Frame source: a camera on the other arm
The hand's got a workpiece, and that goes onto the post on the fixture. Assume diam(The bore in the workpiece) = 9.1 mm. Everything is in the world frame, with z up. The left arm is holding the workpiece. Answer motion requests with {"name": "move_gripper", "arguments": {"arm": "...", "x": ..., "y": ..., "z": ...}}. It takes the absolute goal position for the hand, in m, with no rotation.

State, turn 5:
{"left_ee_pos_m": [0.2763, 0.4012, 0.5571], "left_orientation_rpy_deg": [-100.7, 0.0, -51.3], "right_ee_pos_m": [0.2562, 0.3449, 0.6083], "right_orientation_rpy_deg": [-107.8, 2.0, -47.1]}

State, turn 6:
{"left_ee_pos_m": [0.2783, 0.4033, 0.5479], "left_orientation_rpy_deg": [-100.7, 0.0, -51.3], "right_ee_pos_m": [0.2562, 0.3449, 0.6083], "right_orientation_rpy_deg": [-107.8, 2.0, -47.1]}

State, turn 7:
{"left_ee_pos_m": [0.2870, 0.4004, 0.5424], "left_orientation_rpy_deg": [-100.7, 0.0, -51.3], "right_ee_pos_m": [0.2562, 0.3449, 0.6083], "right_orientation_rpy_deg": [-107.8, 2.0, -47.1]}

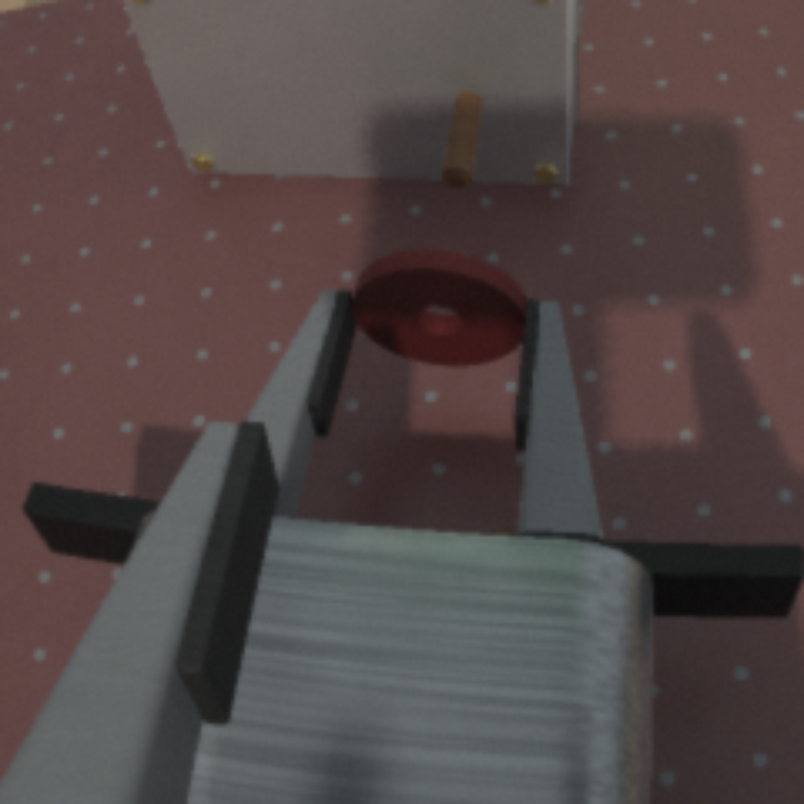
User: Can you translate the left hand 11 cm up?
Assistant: {"name": "move_gripper", "arguments": {"arm": "left", "x": 0.2870, "y": 0.4004, "z": 0.6524}}
